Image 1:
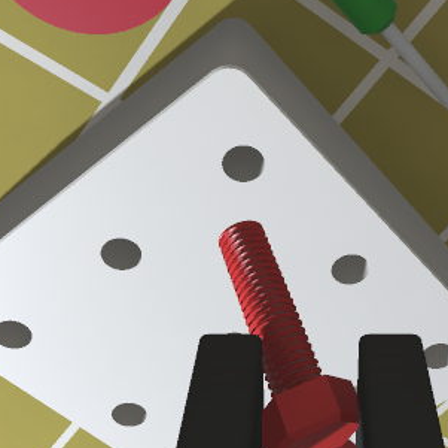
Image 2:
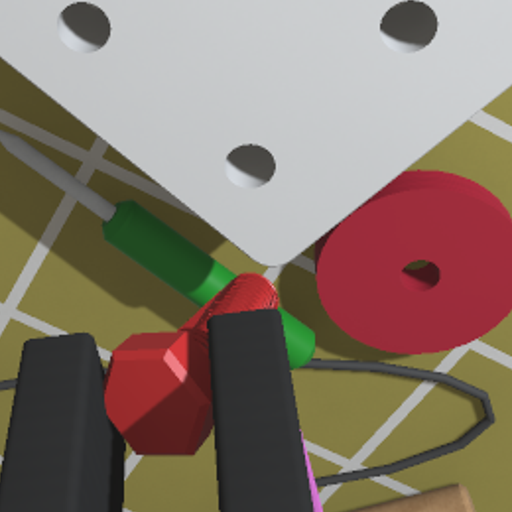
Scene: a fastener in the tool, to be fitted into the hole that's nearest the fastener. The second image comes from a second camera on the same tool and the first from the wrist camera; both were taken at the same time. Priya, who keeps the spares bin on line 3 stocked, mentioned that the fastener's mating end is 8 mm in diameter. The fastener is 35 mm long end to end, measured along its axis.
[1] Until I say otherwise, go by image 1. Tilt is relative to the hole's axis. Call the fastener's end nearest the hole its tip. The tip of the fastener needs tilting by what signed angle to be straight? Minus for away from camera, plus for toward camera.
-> -18°
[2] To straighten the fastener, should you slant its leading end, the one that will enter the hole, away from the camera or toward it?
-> away
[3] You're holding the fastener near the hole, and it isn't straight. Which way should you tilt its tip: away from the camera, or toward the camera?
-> away
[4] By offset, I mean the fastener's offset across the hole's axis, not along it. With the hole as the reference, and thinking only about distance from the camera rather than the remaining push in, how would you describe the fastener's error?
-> Closer to the camera than the target
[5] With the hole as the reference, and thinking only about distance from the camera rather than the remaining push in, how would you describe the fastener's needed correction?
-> Further from the camera
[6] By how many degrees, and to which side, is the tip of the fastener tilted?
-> 19° to the left
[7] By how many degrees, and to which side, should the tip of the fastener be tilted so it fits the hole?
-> 19° to the right
